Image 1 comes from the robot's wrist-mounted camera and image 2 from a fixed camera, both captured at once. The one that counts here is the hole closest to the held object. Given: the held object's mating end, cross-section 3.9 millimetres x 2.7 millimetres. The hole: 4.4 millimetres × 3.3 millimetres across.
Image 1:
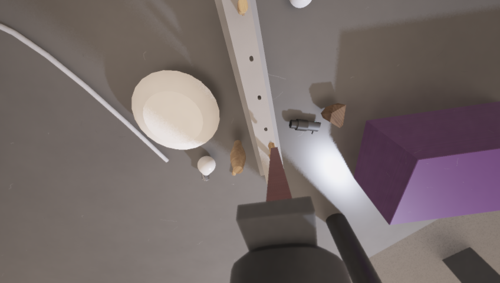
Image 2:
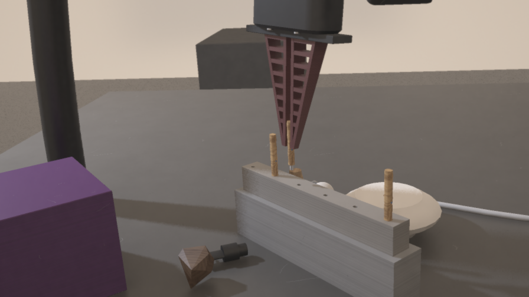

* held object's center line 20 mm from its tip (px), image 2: (291, 148)
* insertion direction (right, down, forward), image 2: [0.06, 0.95, 0.32]
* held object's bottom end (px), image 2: (291, 169)
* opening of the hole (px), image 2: (299, 184)
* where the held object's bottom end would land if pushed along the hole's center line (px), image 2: (292, 182)
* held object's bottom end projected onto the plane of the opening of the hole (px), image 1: (268, 135)
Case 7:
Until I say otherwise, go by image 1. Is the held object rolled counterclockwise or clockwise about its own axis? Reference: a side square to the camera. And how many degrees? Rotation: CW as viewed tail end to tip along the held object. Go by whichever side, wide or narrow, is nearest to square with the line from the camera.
Can't tell exactly from this view: somewhere between 62 degrees clockwise and 7 degrees counterclockwise. A closer look or another angle would help.
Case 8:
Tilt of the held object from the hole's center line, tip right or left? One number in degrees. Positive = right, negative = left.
-1
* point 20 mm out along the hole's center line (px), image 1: (268, 139)
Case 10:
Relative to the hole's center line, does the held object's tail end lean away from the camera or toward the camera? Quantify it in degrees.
Unclear from this view: probably between 24 degrees toward and 5 degrees away. I'd look again from closer, or from another side.
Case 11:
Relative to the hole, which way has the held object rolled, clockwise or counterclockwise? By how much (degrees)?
Unclear from this view: probably between 50 degrees clockwise and 19 degrees counterclockwise. I'd look again from closer, or from another side.
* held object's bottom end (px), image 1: (270, 142)
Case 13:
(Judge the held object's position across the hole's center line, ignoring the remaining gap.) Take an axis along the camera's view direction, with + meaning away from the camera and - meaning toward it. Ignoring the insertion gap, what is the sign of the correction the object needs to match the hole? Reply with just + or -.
-
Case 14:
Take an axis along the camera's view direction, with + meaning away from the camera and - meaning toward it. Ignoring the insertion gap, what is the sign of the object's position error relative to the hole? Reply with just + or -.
+
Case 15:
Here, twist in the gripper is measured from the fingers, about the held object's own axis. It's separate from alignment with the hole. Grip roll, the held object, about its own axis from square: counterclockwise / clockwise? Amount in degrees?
Hard to tell from this view: somewhere between 41 degrees clockwise and 28 degrees counterclockwise. A closer look or another angle would help.
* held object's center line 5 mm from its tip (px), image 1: (271, 144)
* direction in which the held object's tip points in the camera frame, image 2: [0.05, 0.93, 0.35]
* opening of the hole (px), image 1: (265, 129)
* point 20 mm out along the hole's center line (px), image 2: (298, 163)
